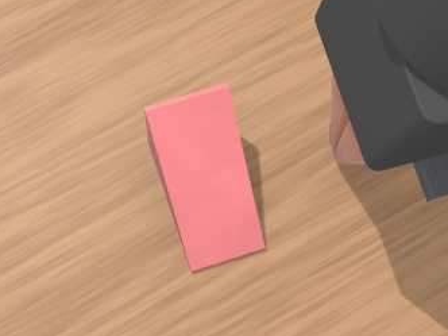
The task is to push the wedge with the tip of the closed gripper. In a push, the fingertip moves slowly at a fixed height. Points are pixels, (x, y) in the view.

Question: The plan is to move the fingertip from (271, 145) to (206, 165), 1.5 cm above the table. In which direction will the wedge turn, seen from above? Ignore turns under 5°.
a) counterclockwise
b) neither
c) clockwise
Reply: b

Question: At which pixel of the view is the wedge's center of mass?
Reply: (200, 166)

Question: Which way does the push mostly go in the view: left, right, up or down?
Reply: left
